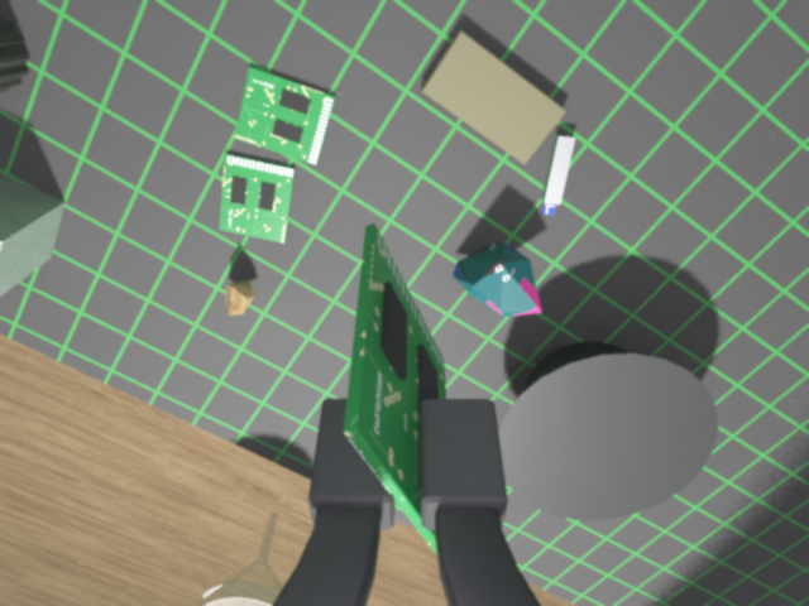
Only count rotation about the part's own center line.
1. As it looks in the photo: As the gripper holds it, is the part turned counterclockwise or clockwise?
Counterclockwise
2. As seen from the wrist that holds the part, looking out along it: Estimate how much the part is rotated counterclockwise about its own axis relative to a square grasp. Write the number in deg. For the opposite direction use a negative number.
22
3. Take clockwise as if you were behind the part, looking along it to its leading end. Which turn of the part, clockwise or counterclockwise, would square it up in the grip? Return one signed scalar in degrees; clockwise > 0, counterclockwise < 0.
22
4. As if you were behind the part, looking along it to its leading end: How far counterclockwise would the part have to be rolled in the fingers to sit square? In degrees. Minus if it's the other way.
-22
